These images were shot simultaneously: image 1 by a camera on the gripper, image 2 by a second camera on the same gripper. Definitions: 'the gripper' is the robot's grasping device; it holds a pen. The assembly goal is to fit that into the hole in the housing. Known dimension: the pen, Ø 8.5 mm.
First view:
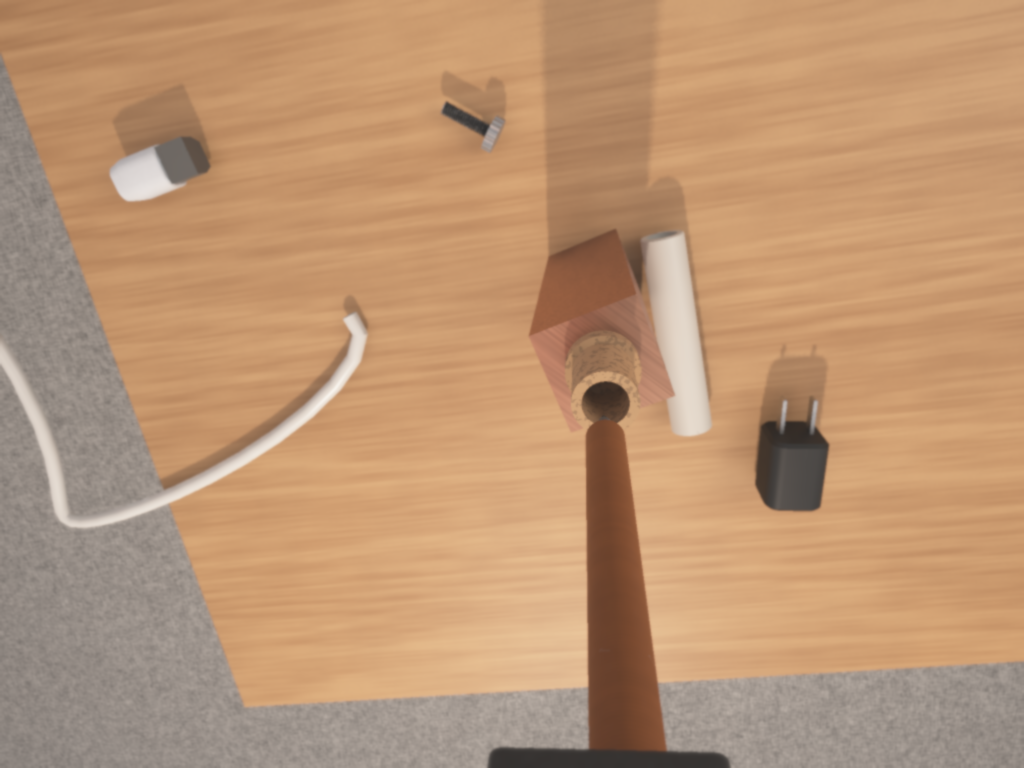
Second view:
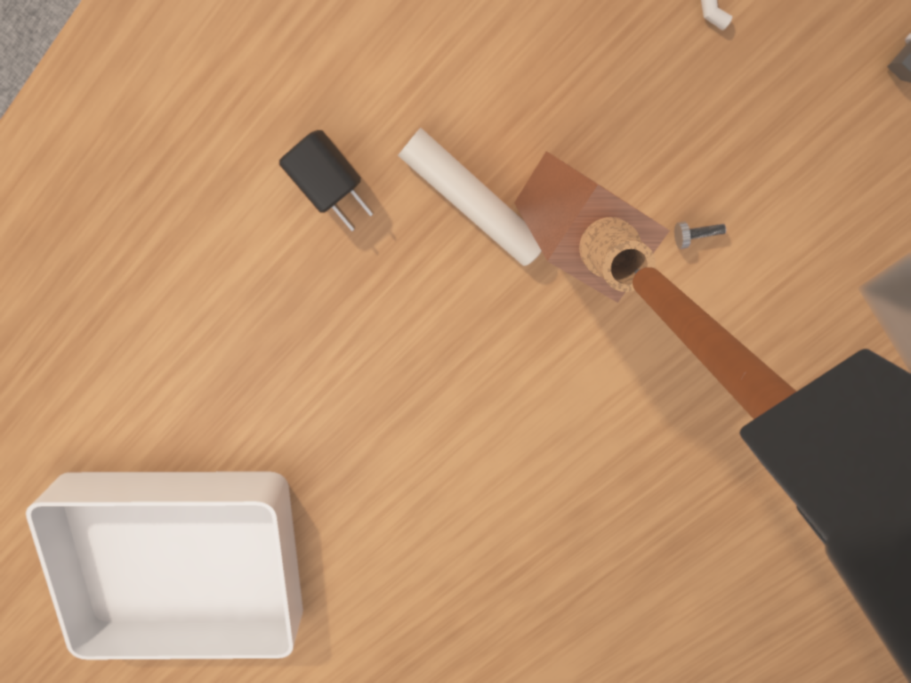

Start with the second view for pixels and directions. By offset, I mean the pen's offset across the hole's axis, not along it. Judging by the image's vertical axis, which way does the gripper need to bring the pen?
Down
